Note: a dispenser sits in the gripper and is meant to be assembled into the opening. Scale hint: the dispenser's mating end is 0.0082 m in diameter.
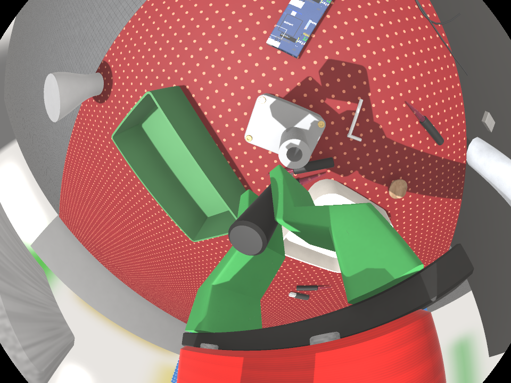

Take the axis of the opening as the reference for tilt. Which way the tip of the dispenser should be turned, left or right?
It should be turned to the left.
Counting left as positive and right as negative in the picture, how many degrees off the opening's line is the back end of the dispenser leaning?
8°
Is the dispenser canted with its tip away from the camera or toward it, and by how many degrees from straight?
Tip away from the camera, 15°
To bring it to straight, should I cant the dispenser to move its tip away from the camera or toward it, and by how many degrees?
Tip toward the camera, 15°
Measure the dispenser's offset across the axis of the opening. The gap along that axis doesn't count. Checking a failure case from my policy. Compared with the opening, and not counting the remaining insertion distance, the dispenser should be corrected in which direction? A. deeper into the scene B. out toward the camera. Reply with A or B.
B
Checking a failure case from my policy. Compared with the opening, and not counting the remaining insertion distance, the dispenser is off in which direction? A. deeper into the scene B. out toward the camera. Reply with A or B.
A
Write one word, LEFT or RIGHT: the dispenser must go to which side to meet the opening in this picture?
RIGHT
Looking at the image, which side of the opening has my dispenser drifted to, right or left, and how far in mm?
Left, 1.8 mm
